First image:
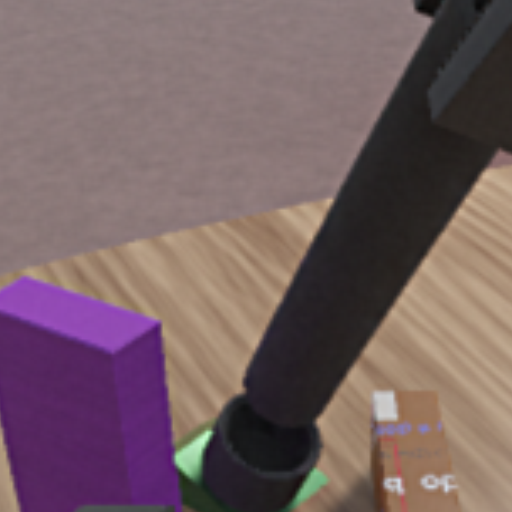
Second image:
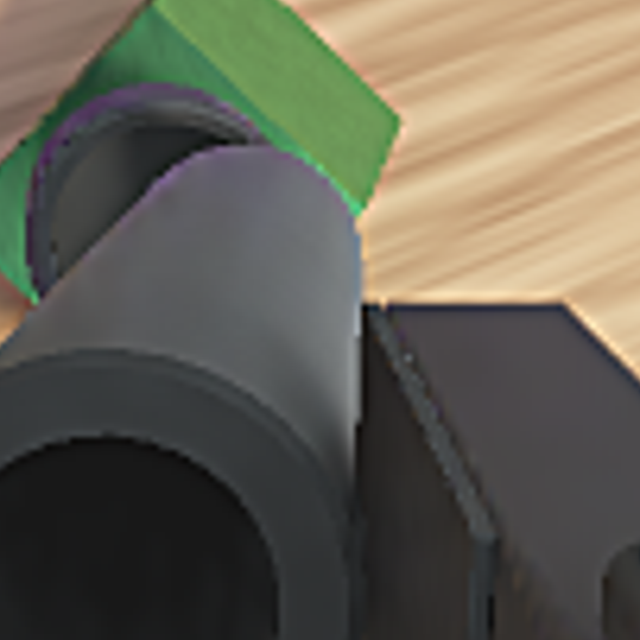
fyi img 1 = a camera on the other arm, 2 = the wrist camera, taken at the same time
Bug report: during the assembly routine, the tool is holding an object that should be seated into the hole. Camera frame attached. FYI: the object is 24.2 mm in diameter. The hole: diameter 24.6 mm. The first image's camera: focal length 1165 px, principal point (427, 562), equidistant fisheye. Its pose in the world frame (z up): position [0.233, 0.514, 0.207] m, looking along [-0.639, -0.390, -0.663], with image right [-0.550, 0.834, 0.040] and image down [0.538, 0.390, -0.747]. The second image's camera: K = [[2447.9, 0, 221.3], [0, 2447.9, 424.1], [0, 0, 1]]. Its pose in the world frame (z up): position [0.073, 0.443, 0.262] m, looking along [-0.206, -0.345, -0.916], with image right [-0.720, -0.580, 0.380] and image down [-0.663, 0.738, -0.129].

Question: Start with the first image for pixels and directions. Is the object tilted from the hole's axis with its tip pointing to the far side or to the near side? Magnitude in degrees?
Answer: 8 degrees to the far side
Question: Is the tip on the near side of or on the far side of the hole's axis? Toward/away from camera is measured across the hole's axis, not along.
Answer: Far side
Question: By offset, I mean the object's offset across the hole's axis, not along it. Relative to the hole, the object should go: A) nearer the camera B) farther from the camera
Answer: A
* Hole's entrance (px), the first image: (271, 432)
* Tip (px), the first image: (286, 387)
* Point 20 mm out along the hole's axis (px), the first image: (295, 388)
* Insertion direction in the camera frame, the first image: [-0.41, 0.49, 0.77]
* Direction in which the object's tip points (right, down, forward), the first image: [-0.39, 0.38, 0.84]
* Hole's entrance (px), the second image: (166, 240)
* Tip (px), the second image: (244, 263)
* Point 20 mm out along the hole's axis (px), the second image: (177, 269)
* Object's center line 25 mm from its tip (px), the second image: (231, 294)
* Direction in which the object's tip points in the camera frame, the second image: [0.06, -0.18, 0.98]
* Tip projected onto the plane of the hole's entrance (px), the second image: (235, 246)
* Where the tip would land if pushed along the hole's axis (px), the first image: (273, 412)
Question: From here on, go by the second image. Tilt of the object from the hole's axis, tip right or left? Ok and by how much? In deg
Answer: 8 degrees right
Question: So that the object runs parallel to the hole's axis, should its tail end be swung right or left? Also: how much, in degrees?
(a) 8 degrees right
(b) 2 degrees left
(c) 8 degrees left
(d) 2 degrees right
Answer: a
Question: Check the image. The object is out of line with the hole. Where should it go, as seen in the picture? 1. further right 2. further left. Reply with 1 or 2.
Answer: 2
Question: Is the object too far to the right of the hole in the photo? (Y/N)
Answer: Y
